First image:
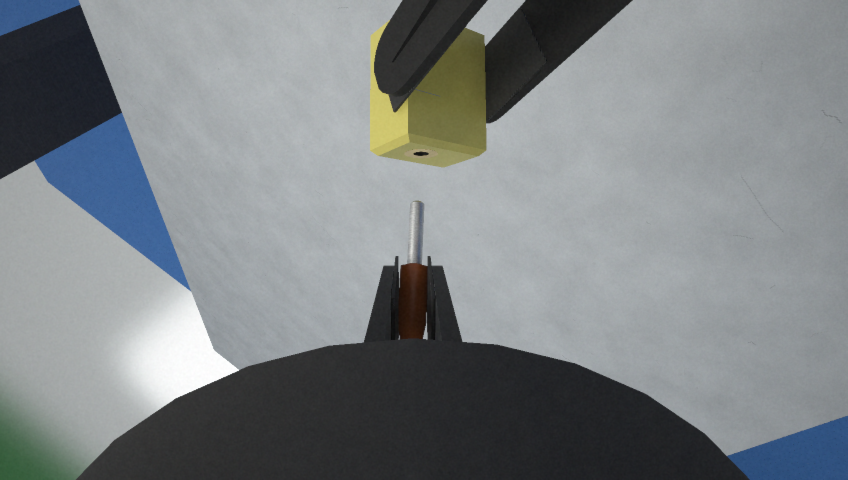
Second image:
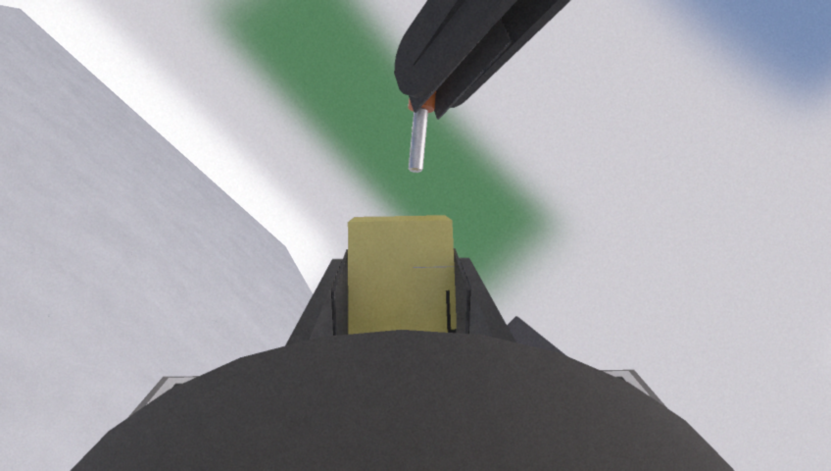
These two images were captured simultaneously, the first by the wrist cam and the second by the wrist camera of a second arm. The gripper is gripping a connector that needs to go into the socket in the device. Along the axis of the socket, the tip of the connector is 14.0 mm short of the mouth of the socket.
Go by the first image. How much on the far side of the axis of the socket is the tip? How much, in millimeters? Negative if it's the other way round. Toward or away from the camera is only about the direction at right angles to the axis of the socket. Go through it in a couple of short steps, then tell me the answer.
The first image: tip at (417,202), socket at (421,153)
The second image: tip at (415,171), socket at (410,220)
Let g be the gap along the axis, d the offset away from the first image's camera, and s the offset to the right in the first image
s ≈ -1.1 mm
In the first image it looks 13.1 mm out along the axis: 0.96 g + 0.27 d = 13.1
In the second image it looks 1.8 mm across the axis (right is positive): -0.63 d - 0.78 s = 1.8
Solving: g = 14.1 mm, d = -1.5 mm
So: -1.5
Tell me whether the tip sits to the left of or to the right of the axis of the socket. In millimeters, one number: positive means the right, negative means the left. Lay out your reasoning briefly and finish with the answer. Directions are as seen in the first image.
Tip at (417,202), socket at (421,153)
Gap along the axis ≈ 14.0 mm
Pushed straight in, it lands at (417,152)
Its miss has a component of 4.0 px to the left
Scale that way ≈ 3.59 px/mm
Offset = 4.0 / 3.59 = 1.1 mm
So: -1.1
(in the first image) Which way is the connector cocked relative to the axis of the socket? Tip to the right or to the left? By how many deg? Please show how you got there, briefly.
Tip at (417,202)
30 mm back along its center line: (412,312)
If it were straight, that would be at (417,312)
The difference has a component of 5.1 px to the left
At about 3.79 px/mm, that's 5.1 / 3.79 = 1.3 mm
Its tail end leans asin(1.3 / 30) = 2° that way, so its tip points to the right
So: Right, 2 deg
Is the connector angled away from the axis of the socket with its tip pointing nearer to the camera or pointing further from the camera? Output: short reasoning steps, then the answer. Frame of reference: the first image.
If it were straight, the connector would be seen about 80° from end-on
It's seen about 72° from end-on
Its tail end leans 80 - 72 = 8° nearer to the camera, so its tip points further from the camera
So: Further
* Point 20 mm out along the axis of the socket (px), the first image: (421,224)
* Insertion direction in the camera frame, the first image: [0.00, -0.99, 0.10]
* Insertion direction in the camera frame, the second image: [0.03, 0.99, -0.16]
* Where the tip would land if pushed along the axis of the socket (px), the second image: (416,220)
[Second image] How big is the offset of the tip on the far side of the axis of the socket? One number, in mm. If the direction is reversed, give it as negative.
-0.4
